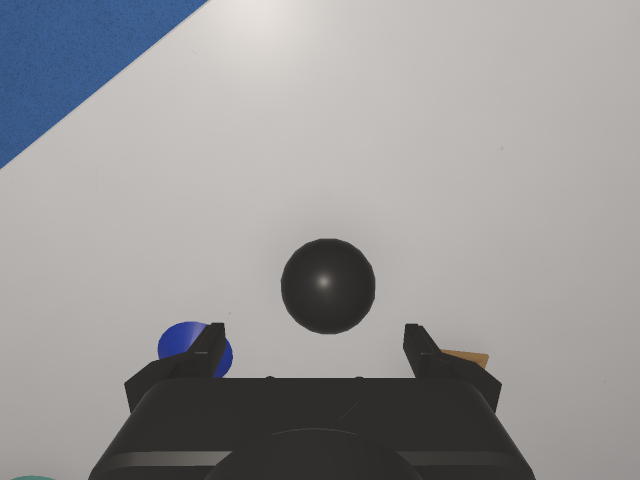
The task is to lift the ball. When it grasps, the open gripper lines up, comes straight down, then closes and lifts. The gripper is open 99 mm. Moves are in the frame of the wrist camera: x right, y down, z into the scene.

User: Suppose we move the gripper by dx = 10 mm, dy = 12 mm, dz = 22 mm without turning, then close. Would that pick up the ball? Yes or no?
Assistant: No
